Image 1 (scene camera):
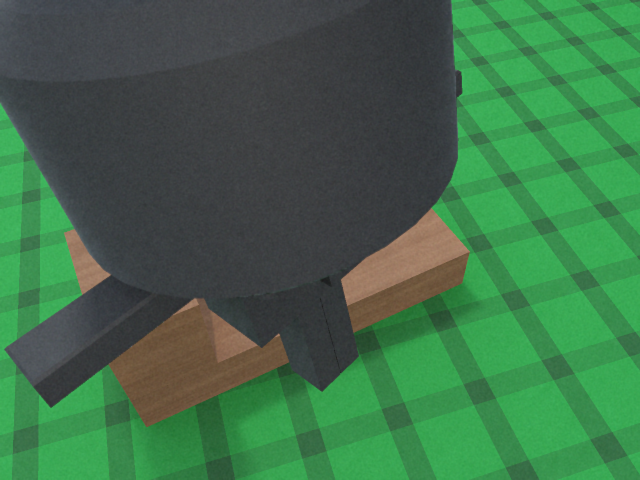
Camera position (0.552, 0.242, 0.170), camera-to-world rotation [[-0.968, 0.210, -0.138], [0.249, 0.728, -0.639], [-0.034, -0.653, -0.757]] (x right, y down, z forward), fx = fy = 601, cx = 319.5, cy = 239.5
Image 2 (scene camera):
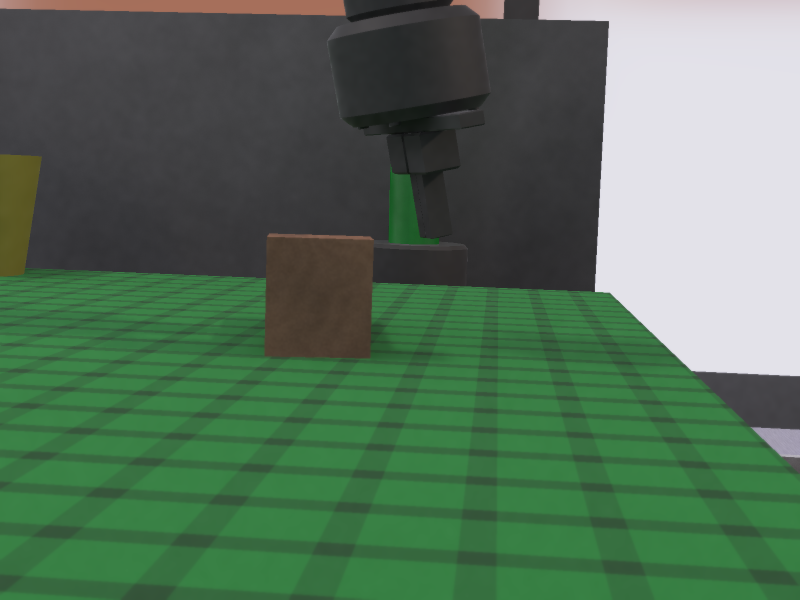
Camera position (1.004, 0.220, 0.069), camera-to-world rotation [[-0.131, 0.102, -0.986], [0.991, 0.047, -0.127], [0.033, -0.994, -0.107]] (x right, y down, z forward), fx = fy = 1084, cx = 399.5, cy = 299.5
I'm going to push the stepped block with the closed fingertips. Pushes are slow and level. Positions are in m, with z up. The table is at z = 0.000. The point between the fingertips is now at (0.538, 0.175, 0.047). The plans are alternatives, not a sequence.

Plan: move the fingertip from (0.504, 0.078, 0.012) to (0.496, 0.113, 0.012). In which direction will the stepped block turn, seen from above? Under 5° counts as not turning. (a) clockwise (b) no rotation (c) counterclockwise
a

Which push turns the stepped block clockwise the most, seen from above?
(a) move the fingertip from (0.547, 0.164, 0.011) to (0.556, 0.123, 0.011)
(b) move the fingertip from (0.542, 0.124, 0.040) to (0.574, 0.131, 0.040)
(a)

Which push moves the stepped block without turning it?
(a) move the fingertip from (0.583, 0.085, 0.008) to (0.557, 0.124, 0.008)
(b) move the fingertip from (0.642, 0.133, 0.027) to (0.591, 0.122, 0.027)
(b)

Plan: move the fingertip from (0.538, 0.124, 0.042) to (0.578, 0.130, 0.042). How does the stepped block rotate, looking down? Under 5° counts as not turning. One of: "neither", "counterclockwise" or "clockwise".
neither

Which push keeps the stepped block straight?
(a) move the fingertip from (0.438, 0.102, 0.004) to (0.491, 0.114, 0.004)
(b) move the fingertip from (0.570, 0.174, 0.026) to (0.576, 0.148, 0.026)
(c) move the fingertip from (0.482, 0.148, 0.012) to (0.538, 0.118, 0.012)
(a)
